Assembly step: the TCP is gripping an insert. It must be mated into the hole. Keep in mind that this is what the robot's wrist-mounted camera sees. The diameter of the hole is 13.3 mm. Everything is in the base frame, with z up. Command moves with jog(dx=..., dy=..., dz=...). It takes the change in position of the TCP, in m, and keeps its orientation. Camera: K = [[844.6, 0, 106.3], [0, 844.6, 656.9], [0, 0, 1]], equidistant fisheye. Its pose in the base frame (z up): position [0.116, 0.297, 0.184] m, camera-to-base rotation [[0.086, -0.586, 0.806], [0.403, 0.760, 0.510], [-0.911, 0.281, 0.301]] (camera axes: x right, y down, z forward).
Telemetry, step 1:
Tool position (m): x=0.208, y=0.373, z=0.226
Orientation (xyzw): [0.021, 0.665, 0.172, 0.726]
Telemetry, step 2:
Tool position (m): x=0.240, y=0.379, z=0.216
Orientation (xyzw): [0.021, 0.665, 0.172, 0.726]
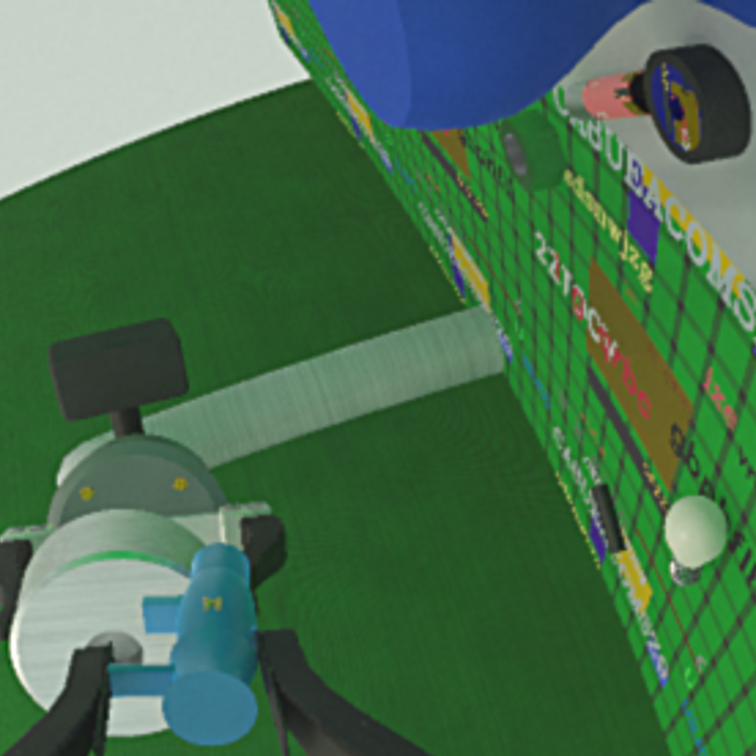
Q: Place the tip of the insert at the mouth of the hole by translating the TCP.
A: jog(dx=0.000, dy=0.013, dz=0.029)

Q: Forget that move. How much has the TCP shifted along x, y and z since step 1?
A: x=0.032, y=0.006, z=-0.010
